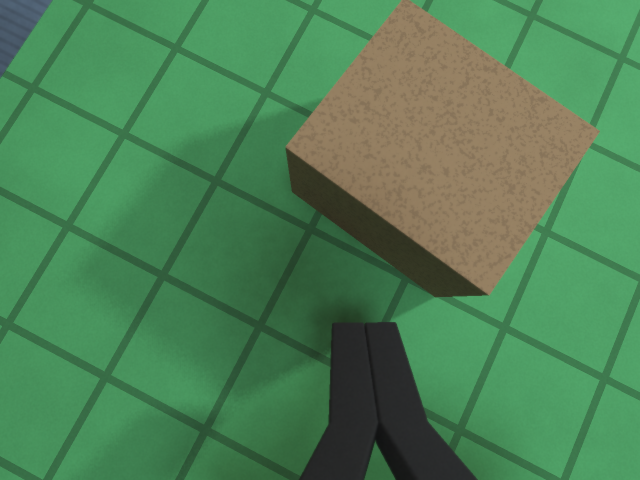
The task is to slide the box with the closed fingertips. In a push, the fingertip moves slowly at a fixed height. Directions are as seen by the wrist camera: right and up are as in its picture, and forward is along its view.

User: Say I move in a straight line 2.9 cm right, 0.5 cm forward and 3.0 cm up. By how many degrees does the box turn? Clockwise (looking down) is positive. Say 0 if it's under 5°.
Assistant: -23
